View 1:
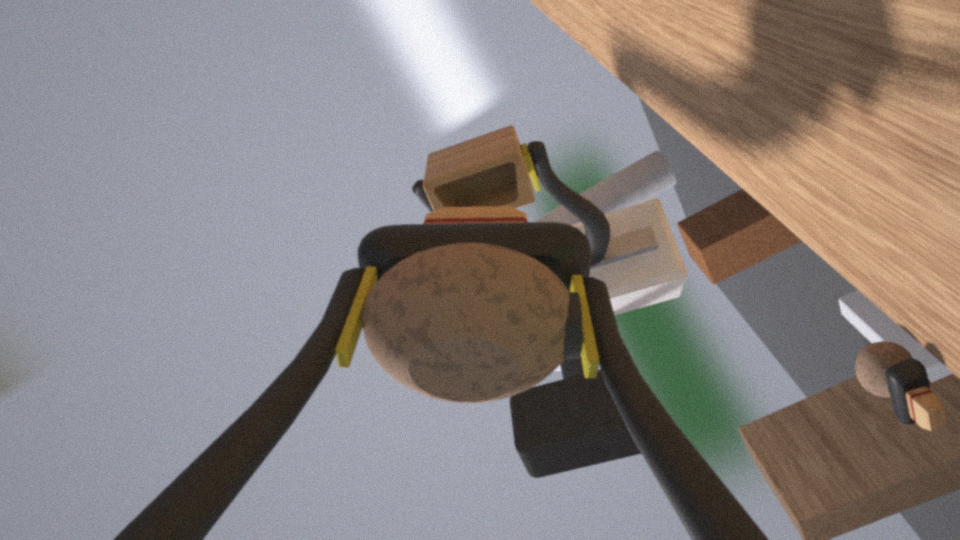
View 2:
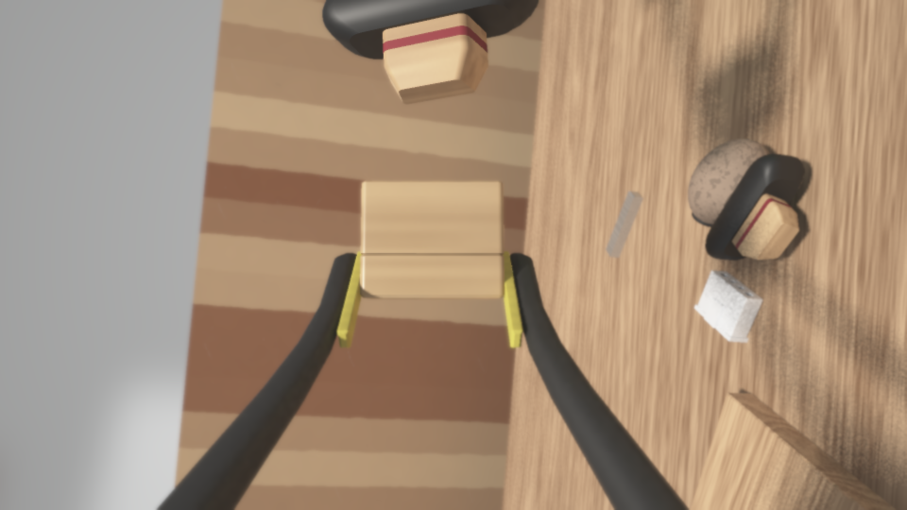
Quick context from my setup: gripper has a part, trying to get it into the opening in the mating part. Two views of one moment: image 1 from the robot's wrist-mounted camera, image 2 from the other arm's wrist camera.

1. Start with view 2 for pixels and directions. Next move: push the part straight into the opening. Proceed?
Not yet. Swing the part's rear end 3.2° right, pivoting on its tip. Twist it 17.2° counterclockwise, as seen from its rear end. Move the part 2.8 mm closer to the camera. Then push it straight in.
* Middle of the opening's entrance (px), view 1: [479, 193]
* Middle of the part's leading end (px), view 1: [477, 222]
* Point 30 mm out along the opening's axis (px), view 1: [481, 243]
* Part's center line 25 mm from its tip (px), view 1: [473, 277]
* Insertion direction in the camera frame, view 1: [-0.02, -0.53, 0.85]
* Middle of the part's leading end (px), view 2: [434, 92]
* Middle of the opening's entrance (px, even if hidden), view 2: [433, 189]
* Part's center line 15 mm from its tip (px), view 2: [430, 30]
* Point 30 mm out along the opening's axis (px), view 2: [433, 59]
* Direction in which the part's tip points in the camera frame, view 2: [0.06, 0.99, -0.10]
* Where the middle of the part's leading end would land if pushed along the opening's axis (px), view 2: [433, 192]
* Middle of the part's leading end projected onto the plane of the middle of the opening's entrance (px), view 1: [476, 184]
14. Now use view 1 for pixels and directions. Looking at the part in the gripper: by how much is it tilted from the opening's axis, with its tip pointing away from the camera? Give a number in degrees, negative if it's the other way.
-0.8
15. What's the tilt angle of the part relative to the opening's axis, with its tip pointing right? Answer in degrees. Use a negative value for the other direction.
+3.1
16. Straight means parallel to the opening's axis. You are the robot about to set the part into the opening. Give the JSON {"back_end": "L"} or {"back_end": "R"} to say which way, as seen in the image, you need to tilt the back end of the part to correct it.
{"back_end": "R"}
